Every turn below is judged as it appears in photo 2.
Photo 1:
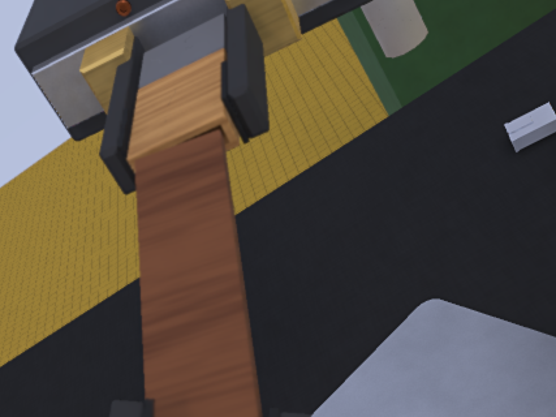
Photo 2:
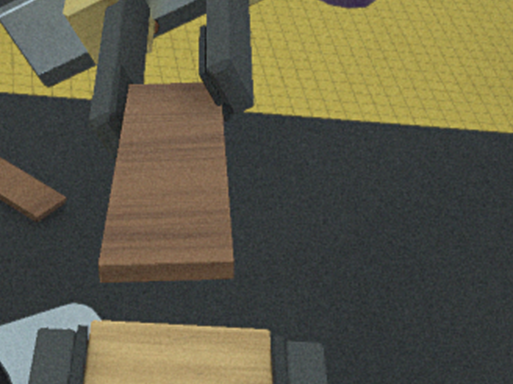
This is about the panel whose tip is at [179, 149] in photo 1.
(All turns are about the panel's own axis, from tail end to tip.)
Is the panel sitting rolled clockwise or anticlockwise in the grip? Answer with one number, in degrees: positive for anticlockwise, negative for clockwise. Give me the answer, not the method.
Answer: -24
